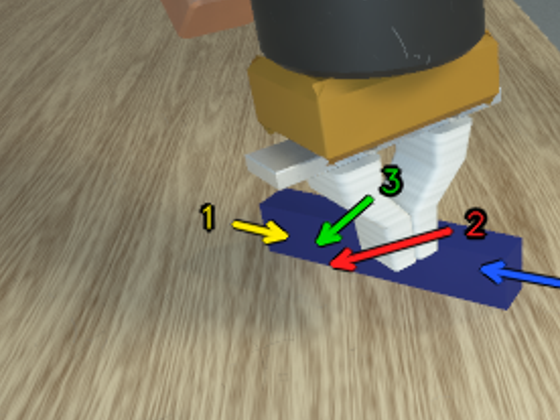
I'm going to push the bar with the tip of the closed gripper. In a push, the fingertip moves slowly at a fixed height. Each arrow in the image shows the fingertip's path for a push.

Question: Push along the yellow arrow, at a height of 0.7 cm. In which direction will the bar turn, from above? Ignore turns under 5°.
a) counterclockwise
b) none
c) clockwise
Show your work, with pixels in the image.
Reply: The push goes from [235, 224] to [283, 235].
In the image, it goes mostly right.
The center of mass is at [387, 244]. Projected to the push's height, it's at [388, 256].
The push's line passes through the center of mass.
Pushing right, through the center of mass, slides it with almost no turn.
Answer: b
